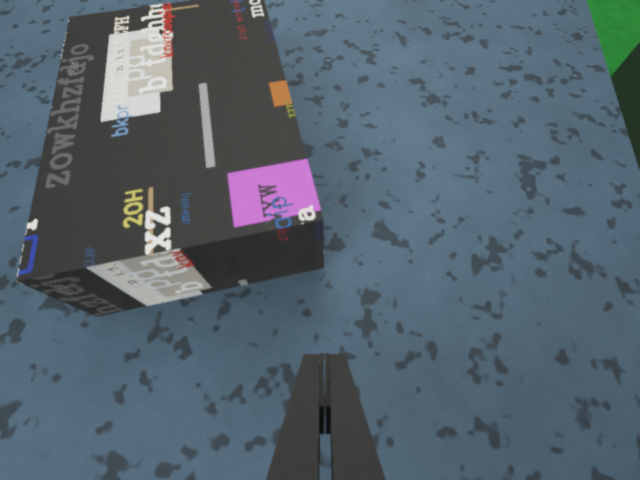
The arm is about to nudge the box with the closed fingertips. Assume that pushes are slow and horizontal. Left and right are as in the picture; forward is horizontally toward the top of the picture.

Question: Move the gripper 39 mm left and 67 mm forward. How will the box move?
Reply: It slides along with almost no turn.
